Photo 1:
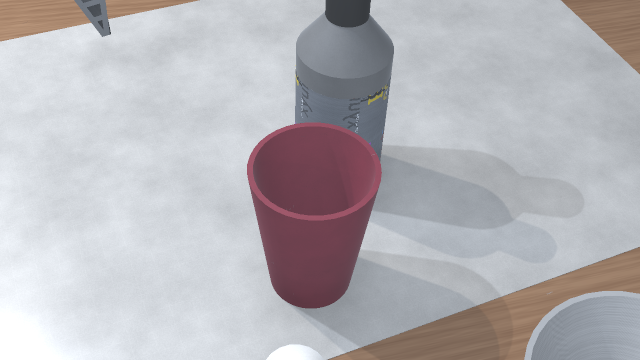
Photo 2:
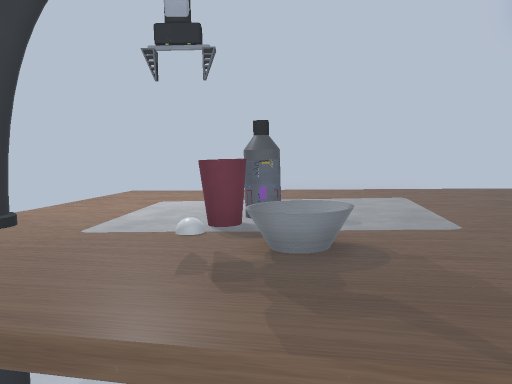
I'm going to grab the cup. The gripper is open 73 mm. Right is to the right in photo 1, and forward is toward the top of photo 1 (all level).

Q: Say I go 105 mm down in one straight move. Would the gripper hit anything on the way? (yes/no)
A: no
